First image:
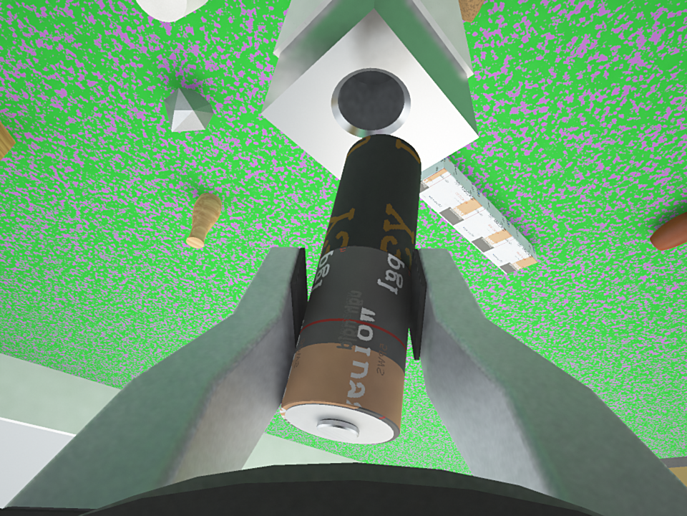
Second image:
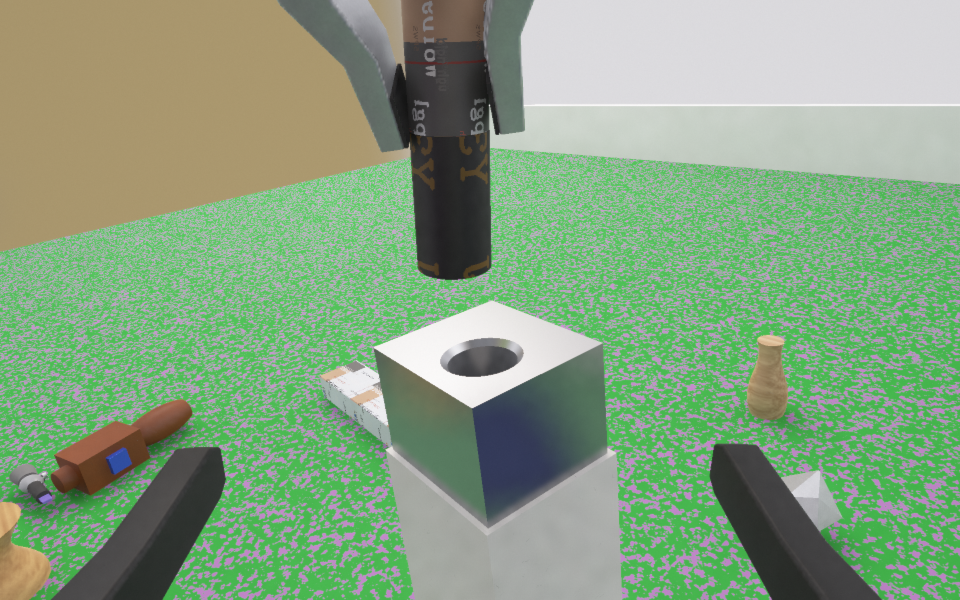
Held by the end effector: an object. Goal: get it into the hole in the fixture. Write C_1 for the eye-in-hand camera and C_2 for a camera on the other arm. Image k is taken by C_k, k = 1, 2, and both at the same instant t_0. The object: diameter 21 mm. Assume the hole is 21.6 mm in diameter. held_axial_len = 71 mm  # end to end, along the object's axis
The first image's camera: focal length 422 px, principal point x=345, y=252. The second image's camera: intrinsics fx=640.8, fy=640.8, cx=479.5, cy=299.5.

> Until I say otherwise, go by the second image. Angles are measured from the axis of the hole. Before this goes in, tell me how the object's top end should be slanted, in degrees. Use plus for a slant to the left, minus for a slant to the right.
+5°
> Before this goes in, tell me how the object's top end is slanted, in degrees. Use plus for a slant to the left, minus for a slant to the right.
-5°
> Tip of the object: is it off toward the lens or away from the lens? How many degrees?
Away from the lens, 3°
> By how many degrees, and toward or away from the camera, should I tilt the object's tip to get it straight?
3 degrees, toward the camera.
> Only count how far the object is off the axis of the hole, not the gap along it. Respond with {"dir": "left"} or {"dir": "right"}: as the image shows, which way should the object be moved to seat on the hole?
{"dir": "right"}
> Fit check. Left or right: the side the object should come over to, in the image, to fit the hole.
Right
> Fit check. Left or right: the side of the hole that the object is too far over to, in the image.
Left
